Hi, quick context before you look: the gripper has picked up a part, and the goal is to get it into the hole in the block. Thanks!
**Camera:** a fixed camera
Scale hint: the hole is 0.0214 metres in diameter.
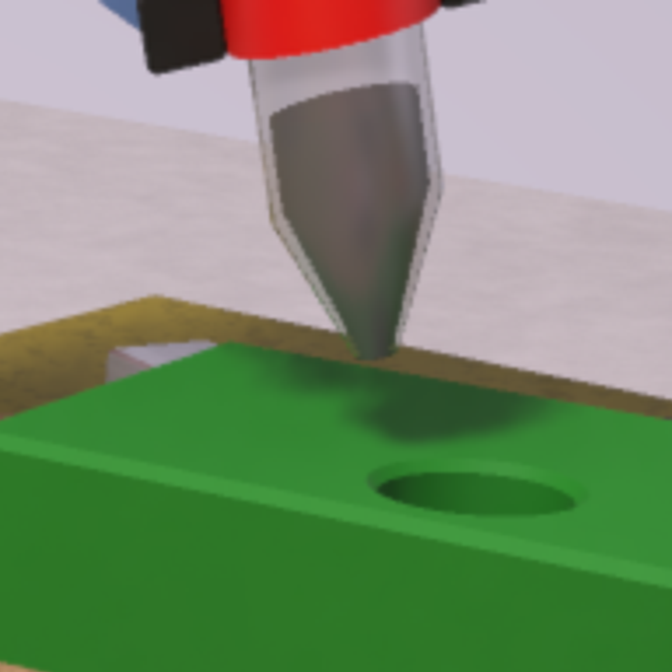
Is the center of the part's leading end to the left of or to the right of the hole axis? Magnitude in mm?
Left, 12.6 mm
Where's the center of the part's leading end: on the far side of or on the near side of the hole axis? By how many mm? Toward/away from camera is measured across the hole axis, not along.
Far side, 10.5 mm
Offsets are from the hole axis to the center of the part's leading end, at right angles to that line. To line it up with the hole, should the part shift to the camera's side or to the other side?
the camera's side
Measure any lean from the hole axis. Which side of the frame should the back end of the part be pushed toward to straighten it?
Right
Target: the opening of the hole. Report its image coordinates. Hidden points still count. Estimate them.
(477, 486)
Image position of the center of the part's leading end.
(376, 354)
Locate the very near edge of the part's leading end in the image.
(376, 359)
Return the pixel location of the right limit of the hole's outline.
(577, 494)
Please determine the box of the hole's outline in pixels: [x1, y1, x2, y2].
[378, 461, 577, 513]
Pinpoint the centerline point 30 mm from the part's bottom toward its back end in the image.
(340, 82)
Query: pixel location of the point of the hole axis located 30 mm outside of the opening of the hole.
(516, 208)
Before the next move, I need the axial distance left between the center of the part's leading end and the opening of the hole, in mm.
11.3 mm
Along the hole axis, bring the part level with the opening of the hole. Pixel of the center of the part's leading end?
(364, 454)
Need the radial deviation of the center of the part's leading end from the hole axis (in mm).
16.4 mm
